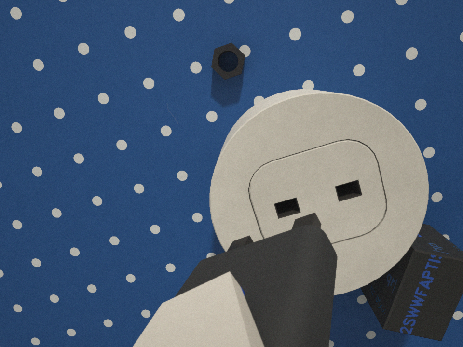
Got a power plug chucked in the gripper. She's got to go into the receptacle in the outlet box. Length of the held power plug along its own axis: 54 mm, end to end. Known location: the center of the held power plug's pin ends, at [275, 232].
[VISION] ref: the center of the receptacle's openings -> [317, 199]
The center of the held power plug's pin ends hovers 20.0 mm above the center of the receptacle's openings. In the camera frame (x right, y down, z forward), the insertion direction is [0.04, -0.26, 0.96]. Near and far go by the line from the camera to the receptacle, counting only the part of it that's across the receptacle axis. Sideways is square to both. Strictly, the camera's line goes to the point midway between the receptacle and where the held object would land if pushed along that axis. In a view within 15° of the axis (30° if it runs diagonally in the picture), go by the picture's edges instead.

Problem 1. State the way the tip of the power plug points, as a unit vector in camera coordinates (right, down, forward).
[0.32, -0.35, 0.88]
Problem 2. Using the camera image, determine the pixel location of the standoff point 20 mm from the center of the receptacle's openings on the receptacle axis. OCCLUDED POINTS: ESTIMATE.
[330, 222]
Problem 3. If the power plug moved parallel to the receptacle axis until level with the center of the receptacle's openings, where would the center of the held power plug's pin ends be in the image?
[270, 208]
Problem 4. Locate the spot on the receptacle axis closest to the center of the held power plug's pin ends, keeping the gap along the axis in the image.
[330, 222]
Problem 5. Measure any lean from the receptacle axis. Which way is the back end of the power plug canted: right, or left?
It's canted left.
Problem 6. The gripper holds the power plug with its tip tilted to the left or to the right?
The tip is tilted to the right.
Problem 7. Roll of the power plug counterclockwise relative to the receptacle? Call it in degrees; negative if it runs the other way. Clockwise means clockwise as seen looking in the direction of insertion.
12
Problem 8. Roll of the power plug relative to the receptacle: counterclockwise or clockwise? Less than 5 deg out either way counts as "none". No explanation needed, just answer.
counterclockwise
